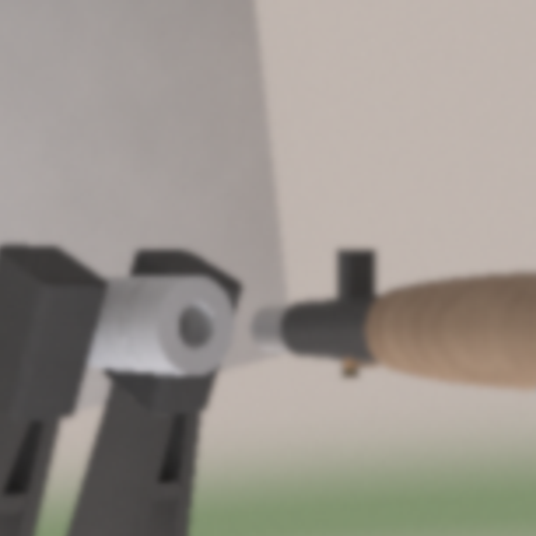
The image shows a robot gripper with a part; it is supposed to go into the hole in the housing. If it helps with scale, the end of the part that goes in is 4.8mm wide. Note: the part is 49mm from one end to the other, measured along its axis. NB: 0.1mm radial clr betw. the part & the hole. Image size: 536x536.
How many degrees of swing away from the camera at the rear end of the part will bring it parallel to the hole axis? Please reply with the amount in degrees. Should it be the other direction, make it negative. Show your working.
If it were straight, the part would be seen about 43° from end-on
It's seen about 39° from end-on
Its rear end leans 43 - 39 = 4° nearer to the camera, so its tip points further from the camera
So: 4
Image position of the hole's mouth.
(196, 326)
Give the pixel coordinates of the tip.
(267, 328)
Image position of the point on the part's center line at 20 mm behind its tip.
(408, 329)
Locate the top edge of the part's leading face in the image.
(268, 305)
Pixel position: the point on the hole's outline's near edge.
(178, 325)
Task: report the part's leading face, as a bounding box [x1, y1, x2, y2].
[249, 305, 285, 351]
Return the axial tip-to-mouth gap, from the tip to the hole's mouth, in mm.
11.6 mm
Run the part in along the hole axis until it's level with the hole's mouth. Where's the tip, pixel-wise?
(196, 325)
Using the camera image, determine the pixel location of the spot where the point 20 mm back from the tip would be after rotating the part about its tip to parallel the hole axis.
(418, 334)
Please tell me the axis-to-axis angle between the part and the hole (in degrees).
4°
